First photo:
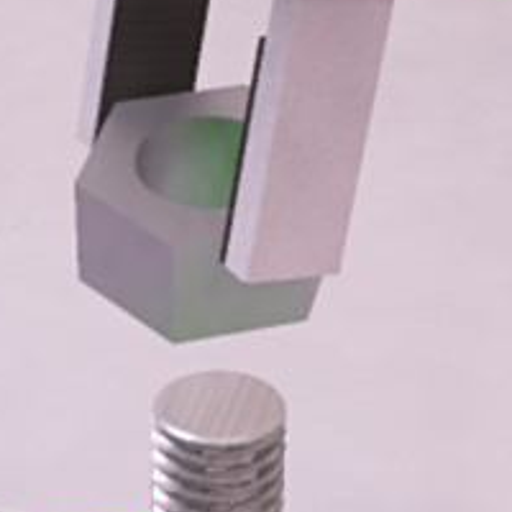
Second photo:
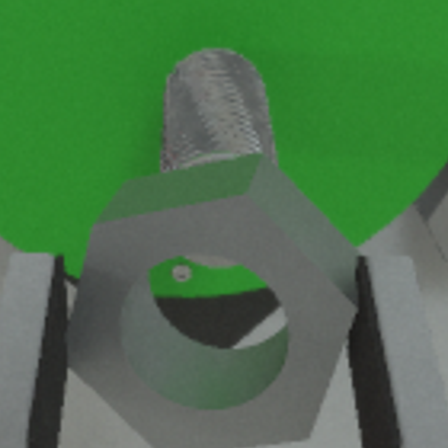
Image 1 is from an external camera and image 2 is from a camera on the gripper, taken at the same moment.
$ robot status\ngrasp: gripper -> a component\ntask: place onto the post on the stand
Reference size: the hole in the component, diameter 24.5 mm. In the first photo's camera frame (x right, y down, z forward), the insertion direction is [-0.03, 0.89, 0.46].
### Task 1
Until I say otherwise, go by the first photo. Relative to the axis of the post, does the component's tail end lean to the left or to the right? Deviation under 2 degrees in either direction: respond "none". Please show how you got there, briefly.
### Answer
Leading end at (209, 258)
20 mm back along its center line: (210, 163)
If it were straight, that would be at (210, 150)
The difference has a component of 0.1 px to the right
At about 6.23 px/mm, that's 0.1 / 6.23 = 0.0 mm
Its tail end leans asin(0.0 / 20) = 0° that way
Final answer: none

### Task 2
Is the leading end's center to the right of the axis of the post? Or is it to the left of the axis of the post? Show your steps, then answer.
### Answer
Leading end at (209, 258), post at (218, 403)
Gap along the axis ≈ 29.1 mm
Pushed straight on, it lands at (208, 406)
Its miss has a component of 10.6 px to the left
Scale that way ≈ 5.8 px/mm
Offset = 10.6 / 5.8 = 1.8 mm
Final answer: left

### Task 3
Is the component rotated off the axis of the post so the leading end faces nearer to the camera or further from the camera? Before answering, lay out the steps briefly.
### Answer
Leading end at (209, 258)
20 mm back along its center line: (210, 163)
If it were straight, that would be at (210, 150)
The difference has a component of 10.7 px nearer to the camera
At about 2.73 px/mm, that's 10.7 / 2.73 = 3.9 mm
Its tail end leans asin(3.9 / 20) = 11° that way, so its leading end points further from the camera
Final answer: further
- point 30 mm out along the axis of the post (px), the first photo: (220, 251)
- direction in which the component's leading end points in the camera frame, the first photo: [-0.04, 0.78, 0.63]
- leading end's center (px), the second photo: (224, 279)
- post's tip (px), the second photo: (220, 213)
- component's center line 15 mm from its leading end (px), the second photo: (209, 318)
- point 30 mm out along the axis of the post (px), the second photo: (224, 294)
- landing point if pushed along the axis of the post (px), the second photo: (220, 202)

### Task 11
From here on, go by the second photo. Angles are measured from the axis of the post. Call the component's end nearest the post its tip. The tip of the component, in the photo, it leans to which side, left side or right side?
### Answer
right

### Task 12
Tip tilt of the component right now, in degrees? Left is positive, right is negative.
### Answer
-9°
